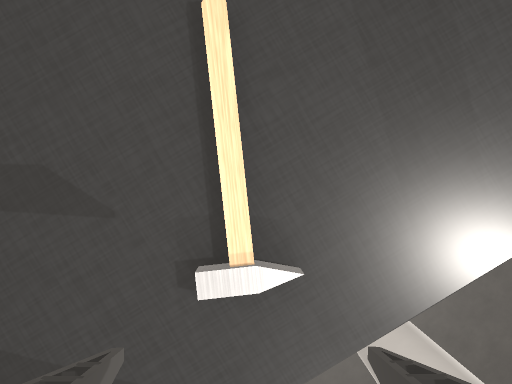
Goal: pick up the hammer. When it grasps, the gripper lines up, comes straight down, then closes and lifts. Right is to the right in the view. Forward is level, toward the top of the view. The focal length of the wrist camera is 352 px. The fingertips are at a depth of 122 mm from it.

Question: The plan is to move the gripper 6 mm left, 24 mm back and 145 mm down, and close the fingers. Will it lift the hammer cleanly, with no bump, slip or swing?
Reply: No.

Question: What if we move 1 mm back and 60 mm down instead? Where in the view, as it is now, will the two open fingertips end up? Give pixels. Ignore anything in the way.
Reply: [165, 299] and [328, 299]

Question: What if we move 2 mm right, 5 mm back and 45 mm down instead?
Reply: [161, 319] and [339, 319]
